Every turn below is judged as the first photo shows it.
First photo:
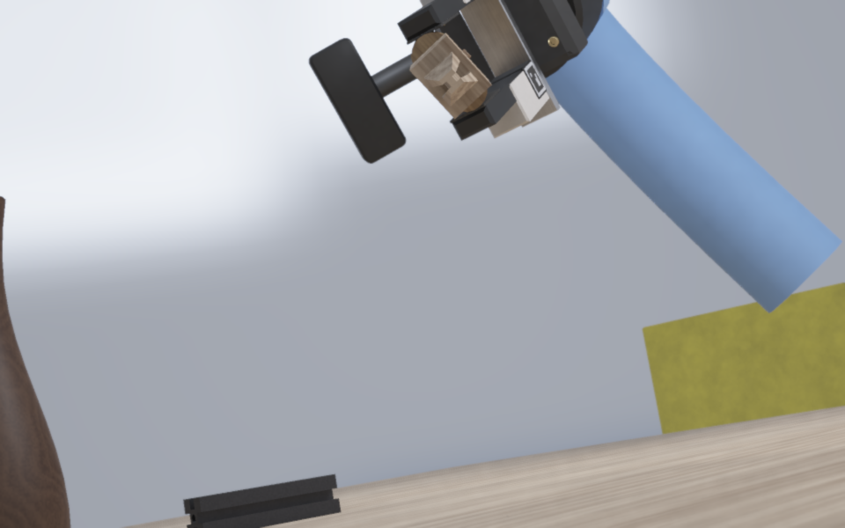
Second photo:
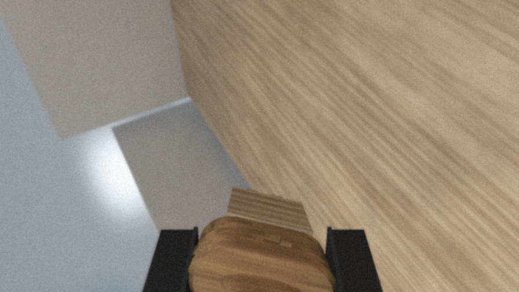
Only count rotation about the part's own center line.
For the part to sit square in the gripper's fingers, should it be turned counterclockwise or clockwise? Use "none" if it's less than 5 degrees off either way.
Clockwise
